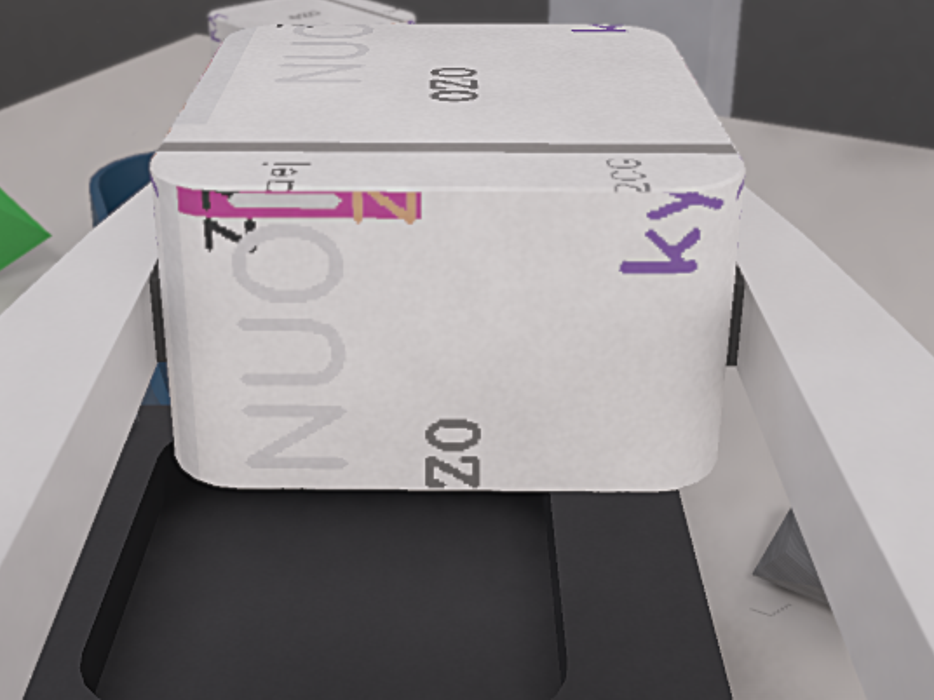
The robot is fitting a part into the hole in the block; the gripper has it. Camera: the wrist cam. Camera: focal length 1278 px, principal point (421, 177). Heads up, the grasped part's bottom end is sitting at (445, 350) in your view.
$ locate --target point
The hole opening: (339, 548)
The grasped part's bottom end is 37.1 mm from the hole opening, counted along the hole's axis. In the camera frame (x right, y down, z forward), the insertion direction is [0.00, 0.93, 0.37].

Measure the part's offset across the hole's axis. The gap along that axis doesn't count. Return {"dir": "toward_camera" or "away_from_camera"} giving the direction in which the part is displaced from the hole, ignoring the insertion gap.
{"dir": "toward_camera"}

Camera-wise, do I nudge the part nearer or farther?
farther

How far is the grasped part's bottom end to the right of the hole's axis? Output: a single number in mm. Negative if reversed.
14

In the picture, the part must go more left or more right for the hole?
More left

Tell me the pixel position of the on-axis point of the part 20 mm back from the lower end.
(446, 202)

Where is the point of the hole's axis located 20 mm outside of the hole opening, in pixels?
(335, 427)

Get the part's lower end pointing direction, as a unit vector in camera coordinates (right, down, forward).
[0.00, 0.93, 0.37]

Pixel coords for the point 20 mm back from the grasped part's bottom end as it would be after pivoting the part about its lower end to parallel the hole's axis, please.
(446, 202)

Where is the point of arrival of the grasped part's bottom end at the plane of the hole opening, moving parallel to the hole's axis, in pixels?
(443, 591)

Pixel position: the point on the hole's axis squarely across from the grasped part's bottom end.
(332, 315)
